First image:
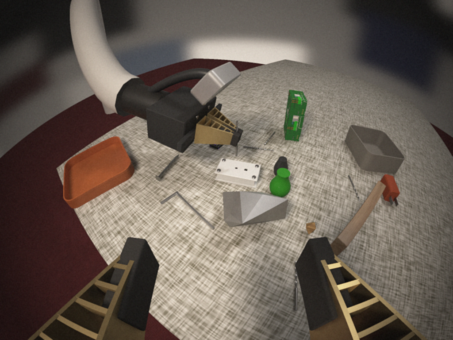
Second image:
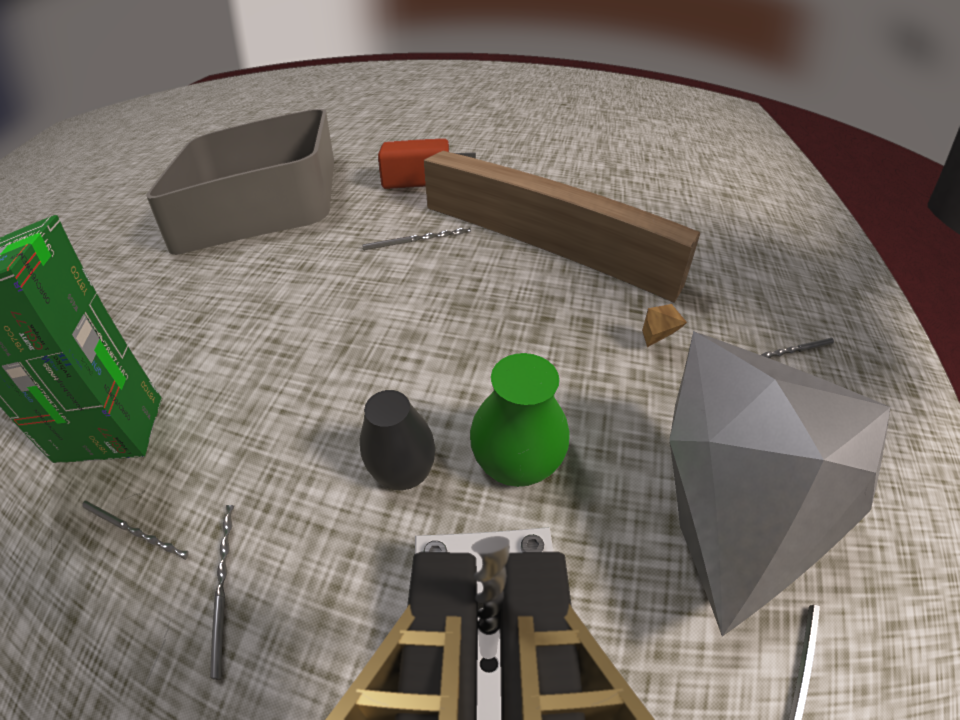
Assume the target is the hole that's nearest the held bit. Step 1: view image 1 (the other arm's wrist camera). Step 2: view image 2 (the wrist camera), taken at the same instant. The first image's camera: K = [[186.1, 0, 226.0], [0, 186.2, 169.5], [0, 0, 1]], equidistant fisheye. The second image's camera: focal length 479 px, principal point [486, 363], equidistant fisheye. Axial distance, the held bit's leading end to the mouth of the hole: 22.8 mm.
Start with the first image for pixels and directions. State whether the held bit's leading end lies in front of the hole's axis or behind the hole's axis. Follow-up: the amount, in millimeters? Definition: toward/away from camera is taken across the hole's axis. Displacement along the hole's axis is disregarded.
Behind, 0.3 mm
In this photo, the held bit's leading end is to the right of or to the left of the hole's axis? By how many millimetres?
Left, 0.2 mm
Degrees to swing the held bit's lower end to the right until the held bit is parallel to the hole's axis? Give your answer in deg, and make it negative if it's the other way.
0.2
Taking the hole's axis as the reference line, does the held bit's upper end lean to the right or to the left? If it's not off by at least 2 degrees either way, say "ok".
ok
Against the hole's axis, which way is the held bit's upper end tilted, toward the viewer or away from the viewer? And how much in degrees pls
Toward, 0.1 degrees
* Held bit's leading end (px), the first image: [236, 156]
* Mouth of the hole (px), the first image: [236, 167]
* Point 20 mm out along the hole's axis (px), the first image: [236, 157]
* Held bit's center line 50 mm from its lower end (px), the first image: [236, 126]
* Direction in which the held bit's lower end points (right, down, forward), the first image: [0.02, 0.74, 0.68]
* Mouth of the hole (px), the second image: [488, 663]
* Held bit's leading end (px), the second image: [488, 651]
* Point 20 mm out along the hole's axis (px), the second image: [489, 651]
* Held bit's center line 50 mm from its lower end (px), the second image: [489, 575]
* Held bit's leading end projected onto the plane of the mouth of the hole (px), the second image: [487, 664]
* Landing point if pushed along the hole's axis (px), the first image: [236, 167]
